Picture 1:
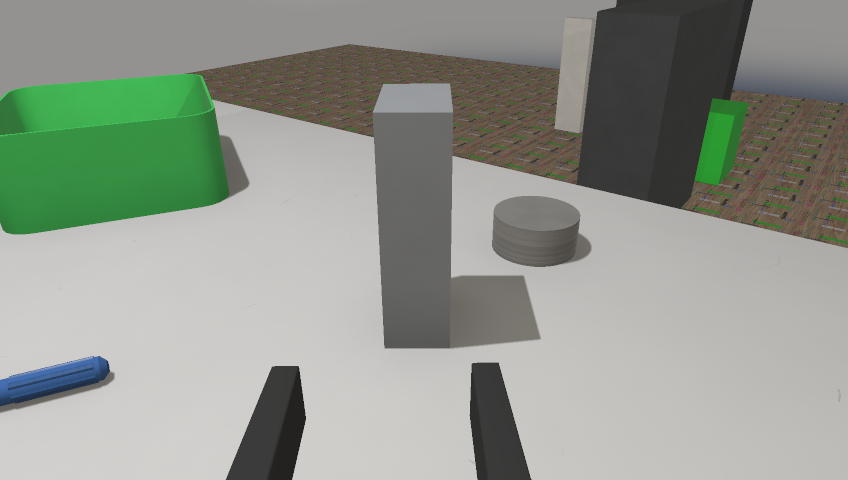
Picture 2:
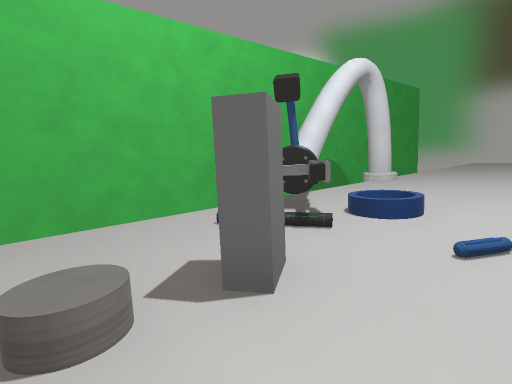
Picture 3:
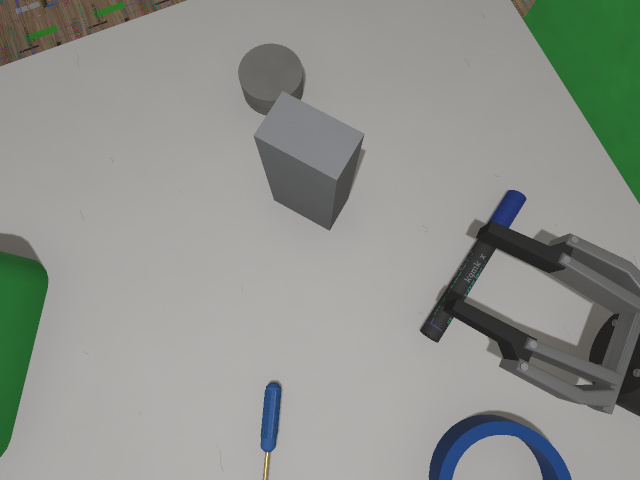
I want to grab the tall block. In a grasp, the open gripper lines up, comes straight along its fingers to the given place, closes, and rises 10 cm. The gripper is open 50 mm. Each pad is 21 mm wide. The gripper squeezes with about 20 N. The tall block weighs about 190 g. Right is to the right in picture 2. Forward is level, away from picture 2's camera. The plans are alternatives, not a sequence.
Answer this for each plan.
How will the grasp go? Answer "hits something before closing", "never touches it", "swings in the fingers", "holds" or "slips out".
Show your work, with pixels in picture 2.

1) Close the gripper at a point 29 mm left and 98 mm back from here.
Open fingertips: (230, 187) and (295, 185)
Their height above the table: 60 mm
Way in: clear.
The fingers overlap it by 4 mm from their tips.
Width at the pads: 32 mm
Once gripped, the pads press on it head-on.
Weight: about 190 g
Center of mass: (254, 191)
The pads can hold that.
Answer: holds

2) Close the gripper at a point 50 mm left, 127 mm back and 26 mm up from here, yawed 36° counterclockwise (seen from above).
Open fingertips: (190, 154) and (263, 151)
Their height above the table: 86 mm
Way in: a finger hits the tall block at (249, 165).
Answer: hits something before closing

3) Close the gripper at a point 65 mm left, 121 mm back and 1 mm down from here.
Open fingertips: (176, 194) and (245, 193)
Their height above the table: 59 mm
Way in: a finger hits the tall block at (255, 174).
Answer: hits something before closing
